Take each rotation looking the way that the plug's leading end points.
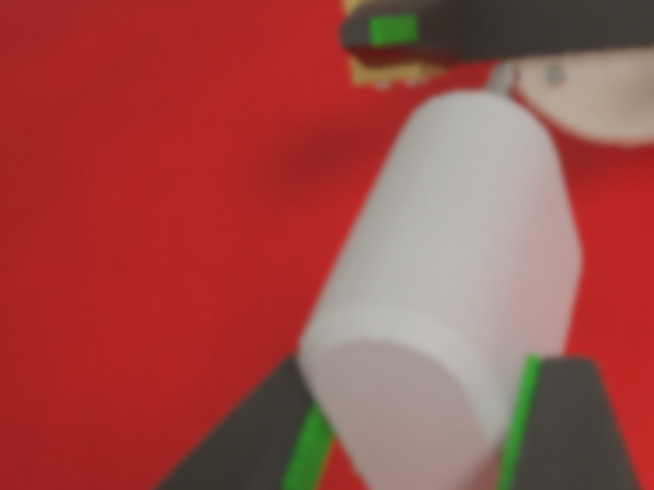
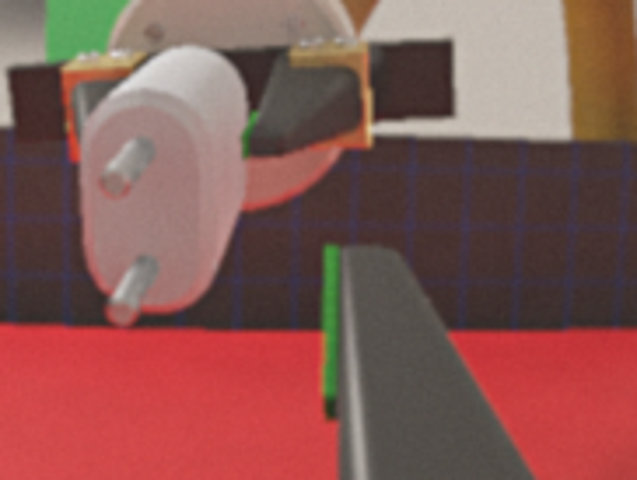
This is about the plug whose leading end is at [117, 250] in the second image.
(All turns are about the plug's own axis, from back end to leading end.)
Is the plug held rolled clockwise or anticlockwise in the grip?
Anticlockwise
